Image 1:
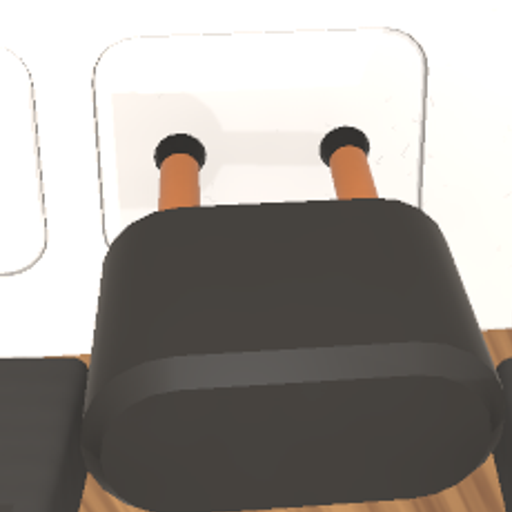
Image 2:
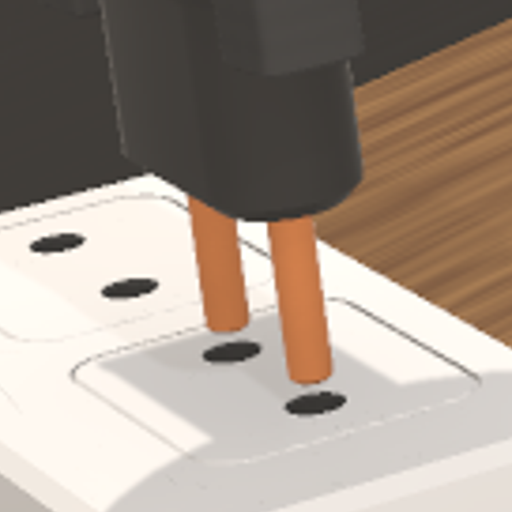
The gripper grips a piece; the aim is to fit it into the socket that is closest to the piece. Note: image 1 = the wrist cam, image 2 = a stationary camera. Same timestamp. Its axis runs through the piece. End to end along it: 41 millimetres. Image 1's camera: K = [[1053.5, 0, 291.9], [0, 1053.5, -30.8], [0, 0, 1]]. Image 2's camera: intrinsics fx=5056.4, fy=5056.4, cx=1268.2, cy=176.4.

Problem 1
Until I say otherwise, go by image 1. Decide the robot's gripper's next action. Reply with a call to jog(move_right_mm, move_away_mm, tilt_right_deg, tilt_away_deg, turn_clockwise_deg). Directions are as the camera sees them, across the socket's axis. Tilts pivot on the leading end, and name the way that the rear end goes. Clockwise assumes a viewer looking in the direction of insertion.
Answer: jog(0.0, 0.0, 0, 0, 0)
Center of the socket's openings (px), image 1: [262, 152]
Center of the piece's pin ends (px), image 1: [264, 164]
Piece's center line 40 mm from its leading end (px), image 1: [297, 432]
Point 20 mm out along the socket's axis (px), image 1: [275, 256]
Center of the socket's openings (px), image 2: [273, 377]
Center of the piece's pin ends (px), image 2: [269, 352]
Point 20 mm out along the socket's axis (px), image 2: [246, 185]
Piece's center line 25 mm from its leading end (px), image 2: [235, 111]
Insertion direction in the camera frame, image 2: [0.07, 0.94, 0.33]
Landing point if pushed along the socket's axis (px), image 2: [273, 377]
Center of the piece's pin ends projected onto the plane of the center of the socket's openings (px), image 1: [262, 152]

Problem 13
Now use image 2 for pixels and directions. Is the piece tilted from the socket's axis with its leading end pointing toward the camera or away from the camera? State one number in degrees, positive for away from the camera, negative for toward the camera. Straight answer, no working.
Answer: 0
